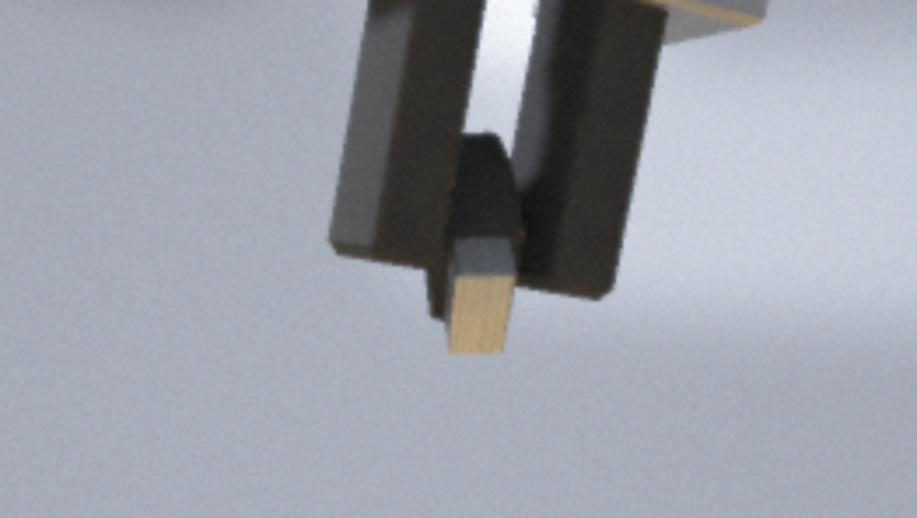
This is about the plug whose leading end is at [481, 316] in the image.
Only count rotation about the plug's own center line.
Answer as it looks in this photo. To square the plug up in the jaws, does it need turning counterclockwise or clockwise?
Clockwise
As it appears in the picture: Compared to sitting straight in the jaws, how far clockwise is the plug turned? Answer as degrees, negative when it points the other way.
-18
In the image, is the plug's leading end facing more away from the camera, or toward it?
Toward
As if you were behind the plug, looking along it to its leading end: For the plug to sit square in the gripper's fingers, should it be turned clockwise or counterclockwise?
Counterclockwise
